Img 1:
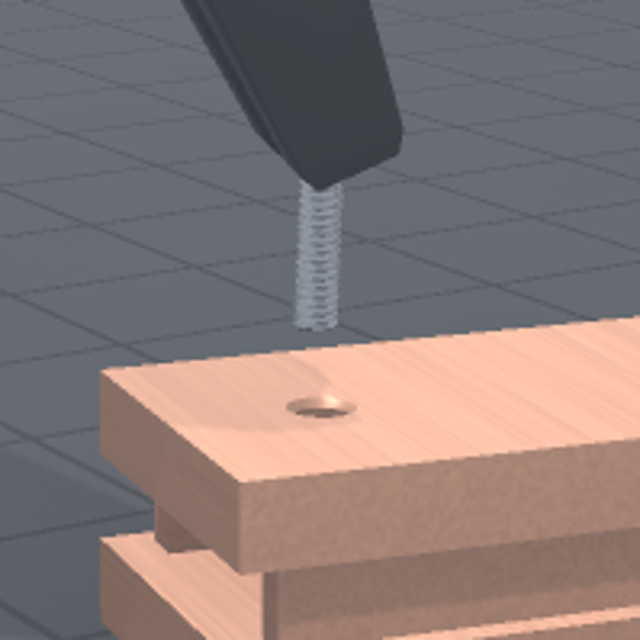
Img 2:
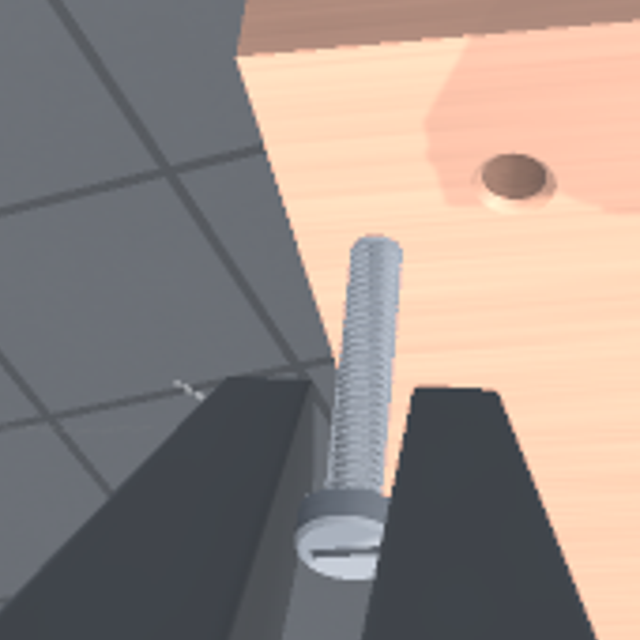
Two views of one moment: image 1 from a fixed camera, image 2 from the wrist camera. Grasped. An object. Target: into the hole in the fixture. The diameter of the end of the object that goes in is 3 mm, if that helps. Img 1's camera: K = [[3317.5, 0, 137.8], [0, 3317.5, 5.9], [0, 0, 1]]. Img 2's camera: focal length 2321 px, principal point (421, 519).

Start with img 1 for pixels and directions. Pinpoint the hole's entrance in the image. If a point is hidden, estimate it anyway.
(321, 407)
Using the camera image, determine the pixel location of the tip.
(315, 326)
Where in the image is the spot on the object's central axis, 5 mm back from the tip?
(318, 253)
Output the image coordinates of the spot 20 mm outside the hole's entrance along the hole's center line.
(324, 123)
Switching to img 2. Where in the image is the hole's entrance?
(513, 184)
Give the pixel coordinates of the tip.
(377, 251)
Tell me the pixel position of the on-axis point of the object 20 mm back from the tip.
(348, 551)
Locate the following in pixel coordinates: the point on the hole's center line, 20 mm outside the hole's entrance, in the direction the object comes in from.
(493, 455)
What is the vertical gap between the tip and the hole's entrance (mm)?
7.7 mm
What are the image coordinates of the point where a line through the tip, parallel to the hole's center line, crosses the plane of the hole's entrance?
(389, 151)
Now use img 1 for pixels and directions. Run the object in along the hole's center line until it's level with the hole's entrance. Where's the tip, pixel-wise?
(314, 439)
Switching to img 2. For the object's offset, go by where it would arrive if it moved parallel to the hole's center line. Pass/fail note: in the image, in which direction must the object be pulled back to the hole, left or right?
Right
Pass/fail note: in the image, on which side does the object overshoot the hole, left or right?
Left
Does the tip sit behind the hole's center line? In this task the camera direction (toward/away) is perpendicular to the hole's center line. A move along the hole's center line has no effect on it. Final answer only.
No
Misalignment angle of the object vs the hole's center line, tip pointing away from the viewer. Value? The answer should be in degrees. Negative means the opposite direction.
-2
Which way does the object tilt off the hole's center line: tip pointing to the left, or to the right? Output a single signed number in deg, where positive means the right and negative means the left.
-1
